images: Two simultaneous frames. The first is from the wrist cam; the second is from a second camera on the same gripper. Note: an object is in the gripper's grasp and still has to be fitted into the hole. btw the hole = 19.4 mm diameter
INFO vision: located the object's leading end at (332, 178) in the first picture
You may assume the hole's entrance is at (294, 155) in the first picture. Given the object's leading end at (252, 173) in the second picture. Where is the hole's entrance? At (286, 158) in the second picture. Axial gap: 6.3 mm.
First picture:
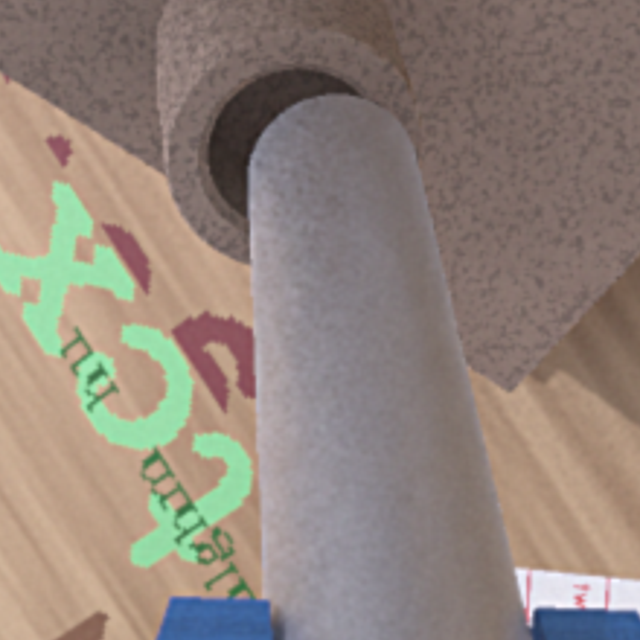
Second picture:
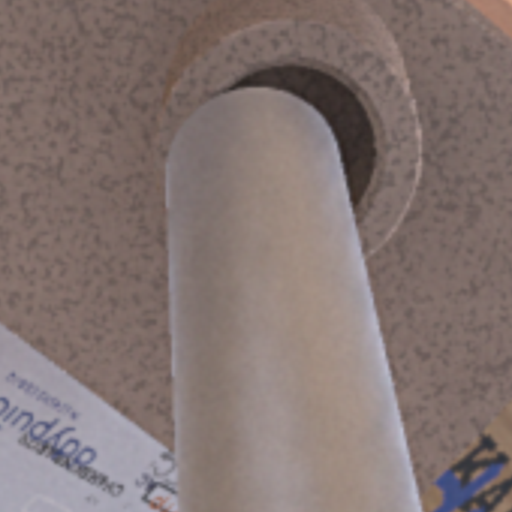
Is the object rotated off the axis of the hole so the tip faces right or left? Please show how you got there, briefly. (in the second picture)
Tip at (252, 173)
50 mm back along its center line: (280, 380)
If it were straight, that would be at (249, 318)
The difference has a component of 34.1 px right
At about 11.65 px/mm, that's 34.1 / 11.65 = 2.9 mm
Its back end leans asin(2.9 / 50) = 3° that way, so its tip points left
Answer: left
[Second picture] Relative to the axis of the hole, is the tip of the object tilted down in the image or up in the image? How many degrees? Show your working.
Tip at (252, 173)
50 mm back along its center line: (280, 380)
If it were straight, that would be at (249, 318)
The difference has a component of 62.7 px down in the image
At about 11.14 px/mm, that's 62.7 / 11.14 = 5.6 mm
Its back end leans asin(5.6 / 50) = 6° that way, so its tip points up in the image
Answer: 6 degrees up
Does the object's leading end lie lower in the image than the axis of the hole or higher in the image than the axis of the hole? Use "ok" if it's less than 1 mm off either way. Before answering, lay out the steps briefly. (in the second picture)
Tip at (252, 173), hole at (286, 158)
Gap along the axis ≈ 6.3 mm
Pushed straight in, it lands at (253, 158)
Its miss has a component of 1.7 px down in the image
Scale that way ≈ 9.18 px/mm
Offset = 1.7 / 9.18 = 0.2 mm
Answer: ok
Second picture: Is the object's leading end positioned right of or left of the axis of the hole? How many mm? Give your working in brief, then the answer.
Tip at (252, 173), hole at (286, 158)
Gap along the axis ≈ 6.3 mm
Pushed straight in, it lands at (253, 158)
Its miss has a component of 33.7 px left
Scale that way ≈ 9.19 px/mm
Offset = 33.7 / 9.19 = 3.7 mm
Answer: 3.7 mm left
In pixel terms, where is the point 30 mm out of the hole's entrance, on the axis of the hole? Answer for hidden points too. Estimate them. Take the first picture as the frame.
(321, 289)
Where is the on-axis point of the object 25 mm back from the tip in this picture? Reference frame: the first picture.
(345, 267)
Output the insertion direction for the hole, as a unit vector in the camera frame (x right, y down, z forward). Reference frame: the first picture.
[-0.03, -0.65, 0.76]
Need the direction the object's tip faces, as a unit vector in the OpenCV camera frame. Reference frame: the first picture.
[0.03, -0.56, 0.82]
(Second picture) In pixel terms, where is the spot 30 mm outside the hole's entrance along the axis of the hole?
(289, 233)
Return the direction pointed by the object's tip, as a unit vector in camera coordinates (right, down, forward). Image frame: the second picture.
[0.03, -0.56, 0.82]
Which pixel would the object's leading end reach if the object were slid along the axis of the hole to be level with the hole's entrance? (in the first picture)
(326, 152)
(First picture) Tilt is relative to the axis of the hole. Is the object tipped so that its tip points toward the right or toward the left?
Its tip points toward the right.
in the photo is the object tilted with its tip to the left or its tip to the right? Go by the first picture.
right
